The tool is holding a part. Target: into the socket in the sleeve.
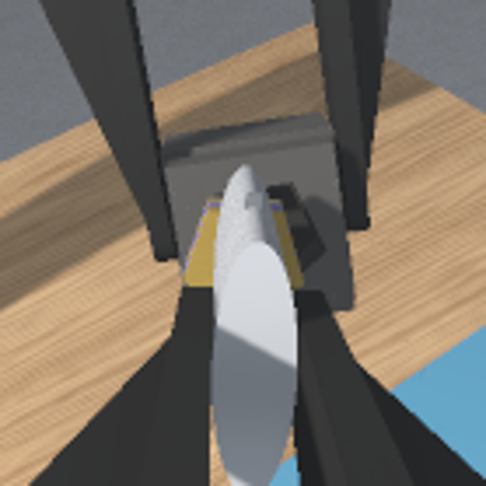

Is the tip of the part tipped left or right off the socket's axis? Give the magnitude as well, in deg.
0°

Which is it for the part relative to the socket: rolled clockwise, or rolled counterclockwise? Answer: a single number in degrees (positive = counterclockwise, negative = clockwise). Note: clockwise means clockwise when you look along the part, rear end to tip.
-11

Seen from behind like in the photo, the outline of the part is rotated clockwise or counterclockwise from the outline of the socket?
clockwise
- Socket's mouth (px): [262, 240]
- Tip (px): [242, 245]
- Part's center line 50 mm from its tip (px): [250, 333]
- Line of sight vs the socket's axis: 14°
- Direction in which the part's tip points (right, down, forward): [0.00, -0.31, 0.95]

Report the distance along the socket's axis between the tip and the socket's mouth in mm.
Unclear when looking along the axis: roughly 0 to 7 mm. A side view would settle it.
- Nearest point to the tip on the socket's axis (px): [262, 244]
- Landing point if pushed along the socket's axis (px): [242, 241]
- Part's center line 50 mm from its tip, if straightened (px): [250, 333]
